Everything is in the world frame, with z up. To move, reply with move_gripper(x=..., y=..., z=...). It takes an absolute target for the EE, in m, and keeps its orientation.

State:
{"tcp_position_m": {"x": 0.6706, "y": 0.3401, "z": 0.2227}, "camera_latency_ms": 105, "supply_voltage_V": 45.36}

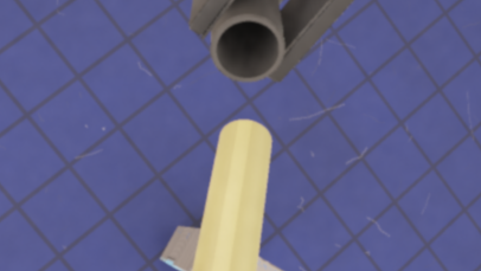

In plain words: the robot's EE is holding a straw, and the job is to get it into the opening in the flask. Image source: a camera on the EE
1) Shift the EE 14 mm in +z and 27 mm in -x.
move_gripper(x=0.6436, y=0.3401, z=0.2367)
